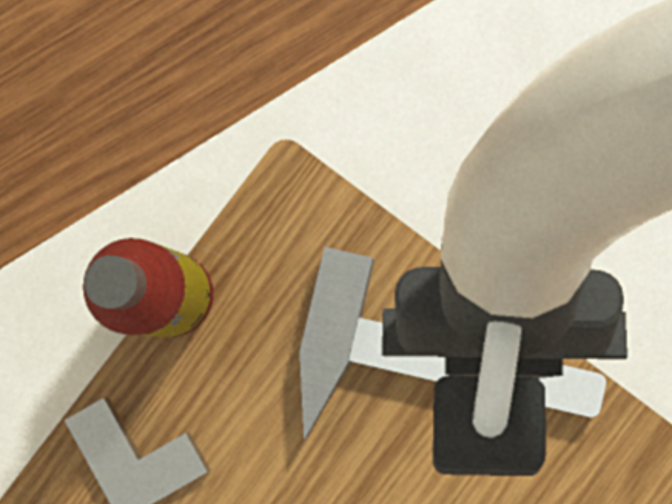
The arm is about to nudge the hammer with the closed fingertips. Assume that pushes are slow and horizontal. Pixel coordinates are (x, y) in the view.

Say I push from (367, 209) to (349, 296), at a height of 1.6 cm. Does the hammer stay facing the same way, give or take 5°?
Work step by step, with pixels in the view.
In the view, it goes mostly down.
The center of mass is at (344, 330).
The push's line passes through the center of mass.
Pushing down, through the center of mass, slides it with almost no turn.
Answer: Yes.
